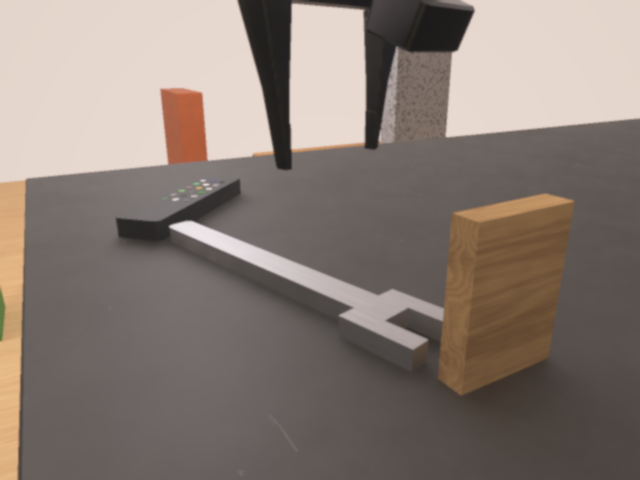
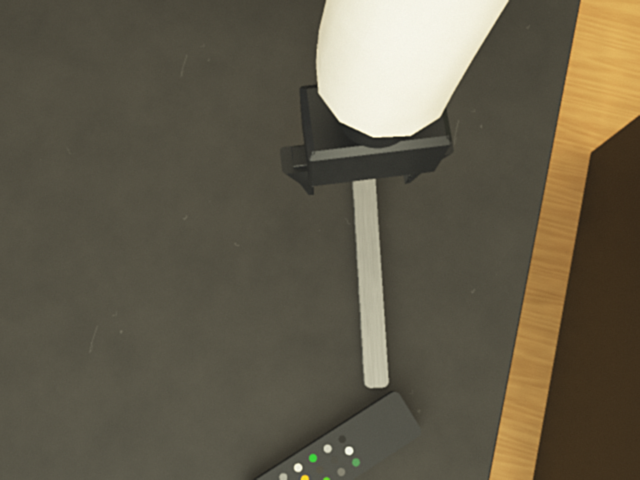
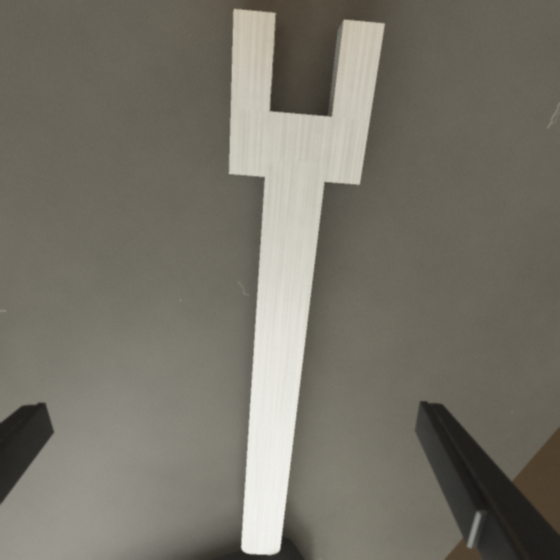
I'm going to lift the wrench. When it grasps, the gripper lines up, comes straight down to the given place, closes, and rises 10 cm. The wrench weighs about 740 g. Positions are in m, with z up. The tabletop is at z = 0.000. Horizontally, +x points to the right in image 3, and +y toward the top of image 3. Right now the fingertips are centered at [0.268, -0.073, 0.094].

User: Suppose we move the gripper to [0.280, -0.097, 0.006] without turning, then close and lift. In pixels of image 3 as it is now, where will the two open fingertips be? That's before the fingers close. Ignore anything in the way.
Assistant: [195, 322] and [369, 321]

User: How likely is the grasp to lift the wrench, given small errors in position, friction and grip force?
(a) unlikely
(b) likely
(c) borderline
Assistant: b

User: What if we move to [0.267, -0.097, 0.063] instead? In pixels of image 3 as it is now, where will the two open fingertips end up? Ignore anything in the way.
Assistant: [120, 405] and [369, 404]
